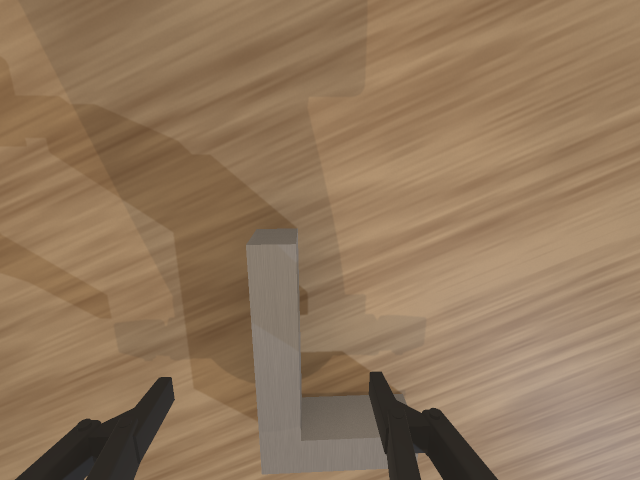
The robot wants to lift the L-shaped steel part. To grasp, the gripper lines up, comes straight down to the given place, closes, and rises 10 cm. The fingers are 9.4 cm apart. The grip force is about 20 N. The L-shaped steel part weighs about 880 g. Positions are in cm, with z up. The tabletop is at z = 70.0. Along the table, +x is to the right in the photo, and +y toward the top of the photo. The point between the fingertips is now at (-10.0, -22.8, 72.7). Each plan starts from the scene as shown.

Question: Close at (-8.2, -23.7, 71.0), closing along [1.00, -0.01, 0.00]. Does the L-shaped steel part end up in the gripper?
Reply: Yes

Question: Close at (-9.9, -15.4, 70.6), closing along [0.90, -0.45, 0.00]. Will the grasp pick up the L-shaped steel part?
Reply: No

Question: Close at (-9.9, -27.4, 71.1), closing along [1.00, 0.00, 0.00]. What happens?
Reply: A finger hits the L-shaped steel part on the way in.

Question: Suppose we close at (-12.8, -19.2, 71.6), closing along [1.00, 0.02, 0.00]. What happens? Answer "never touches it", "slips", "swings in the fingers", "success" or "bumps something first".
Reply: swings in the fingers

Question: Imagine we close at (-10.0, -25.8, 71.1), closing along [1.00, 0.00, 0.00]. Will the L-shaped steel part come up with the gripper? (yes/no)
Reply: no

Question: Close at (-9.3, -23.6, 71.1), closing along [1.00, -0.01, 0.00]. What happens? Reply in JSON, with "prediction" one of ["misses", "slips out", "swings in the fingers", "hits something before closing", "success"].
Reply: {"prediction": "success"}

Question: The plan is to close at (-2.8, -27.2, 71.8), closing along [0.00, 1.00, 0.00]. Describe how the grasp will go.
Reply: It swings in the fingers, since they grip too far from its center of mass.

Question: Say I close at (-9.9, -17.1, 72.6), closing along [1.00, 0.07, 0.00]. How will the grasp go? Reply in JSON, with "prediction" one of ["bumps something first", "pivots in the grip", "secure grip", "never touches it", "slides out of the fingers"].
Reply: {"prediction": "pivots in the grip"}
